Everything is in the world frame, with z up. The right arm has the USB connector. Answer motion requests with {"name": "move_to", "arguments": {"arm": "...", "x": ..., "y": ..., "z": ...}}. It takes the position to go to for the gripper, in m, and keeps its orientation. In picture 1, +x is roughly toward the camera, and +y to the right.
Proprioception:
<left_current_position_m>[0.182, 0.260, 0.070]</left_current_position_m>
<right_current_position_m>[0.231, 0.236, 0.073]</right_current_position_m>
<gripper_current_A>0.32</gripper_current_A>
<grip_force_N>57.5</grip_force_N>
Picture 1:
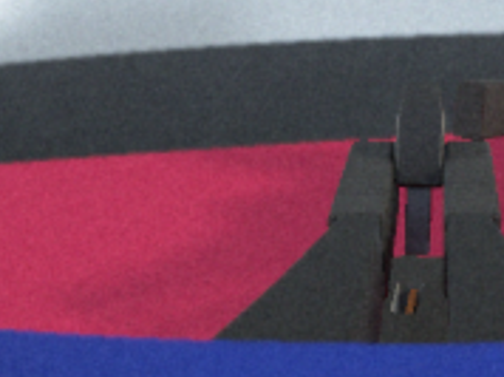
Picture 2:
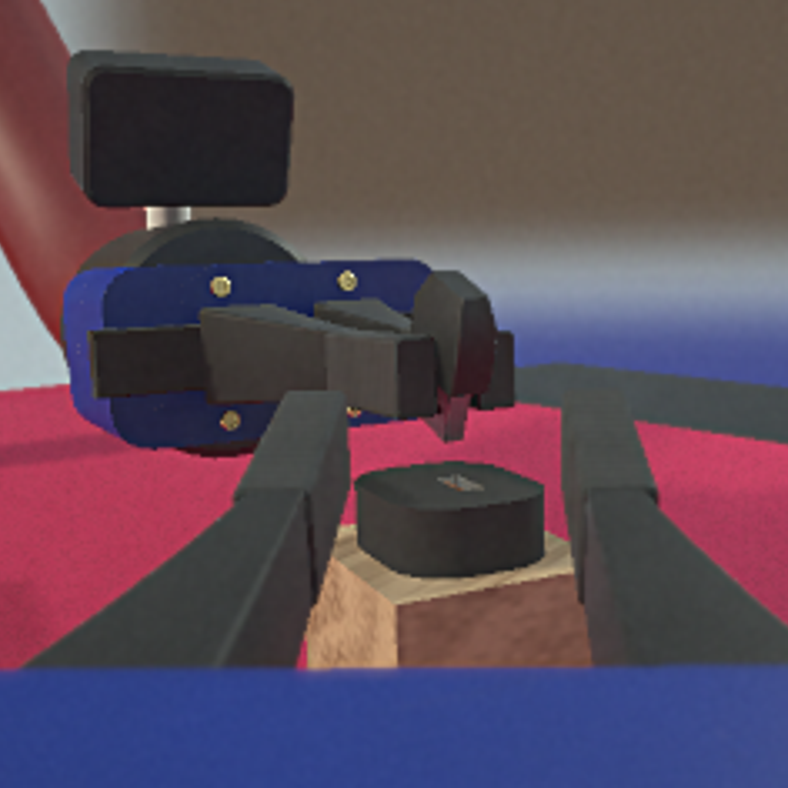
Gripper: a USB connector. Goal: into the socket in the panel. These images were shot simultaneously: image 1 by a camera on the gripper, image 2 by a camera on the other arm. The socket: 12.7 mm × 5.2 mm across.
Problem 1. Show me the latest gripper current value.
0.32 A
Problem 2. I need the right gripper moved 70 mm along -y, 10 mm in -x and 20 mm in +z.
{"name": "move_to", "arguments": {"arm": "right", "x": 0.221, "y": 0.166, "z": 0.093}}
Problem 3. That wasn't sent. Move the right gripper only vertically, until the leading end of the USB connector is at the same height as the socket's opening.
{"name": "move_to", "arguments": {"arm": "right", "x": 0.231, "y": 0.236, "z": 0.062}}
